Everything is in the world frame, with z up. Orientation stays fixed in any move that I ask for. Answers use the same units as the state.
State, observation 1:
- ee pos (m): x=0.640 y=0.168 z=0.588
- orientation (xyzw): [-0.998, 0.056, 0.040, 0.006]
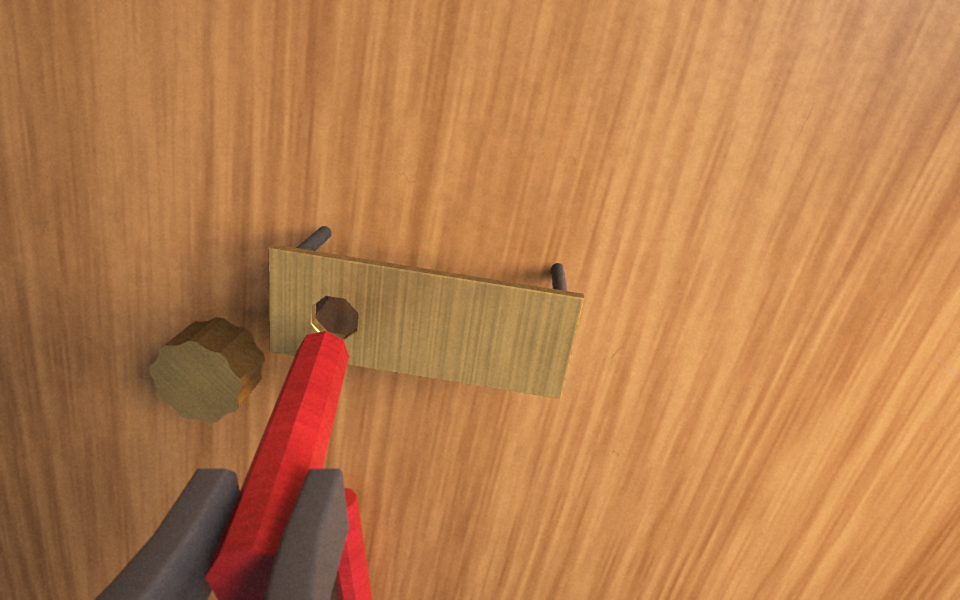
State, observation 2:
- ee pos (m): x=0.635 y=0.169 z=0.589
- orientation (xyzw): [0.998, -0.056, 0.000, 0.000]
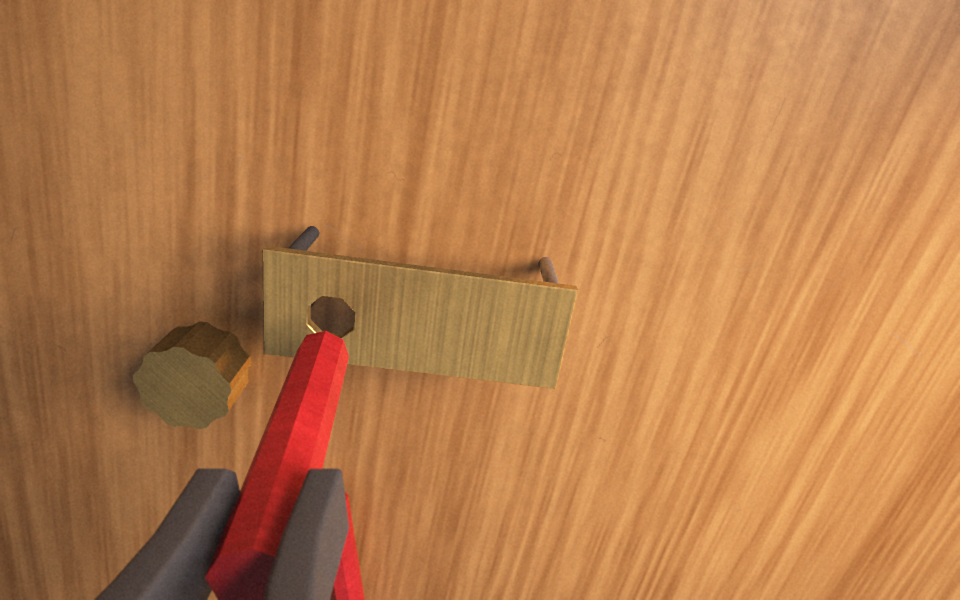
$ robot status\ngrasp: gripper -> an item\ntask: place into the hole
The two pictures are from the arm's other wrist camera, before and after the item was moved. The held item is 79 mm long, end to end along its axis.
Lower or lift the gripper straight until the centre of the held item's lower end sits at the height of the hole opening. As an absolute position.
x=0.635 y=0.169 z=0.575
